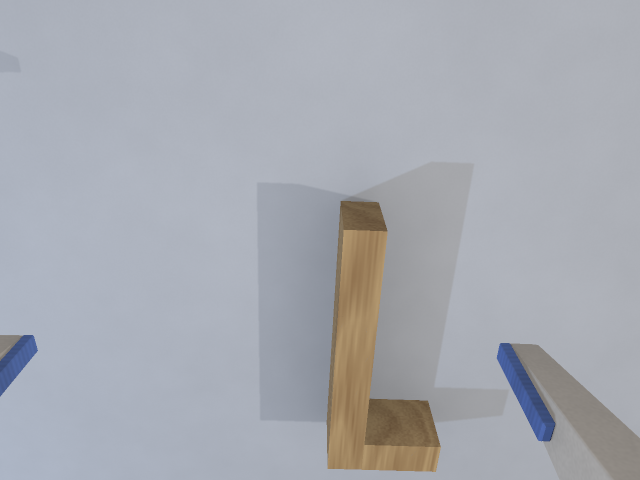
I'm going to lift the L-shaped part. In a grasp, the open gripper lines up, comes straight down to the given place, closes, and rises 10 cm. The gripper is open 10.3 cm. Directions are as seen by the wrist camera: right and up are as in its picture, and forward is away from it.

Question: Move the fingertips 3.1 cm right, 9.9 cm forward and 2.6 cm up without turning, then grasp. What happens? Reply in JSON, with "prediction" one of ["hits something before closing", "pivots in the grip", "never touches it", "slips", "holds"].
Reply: {"prediction": "holds"}
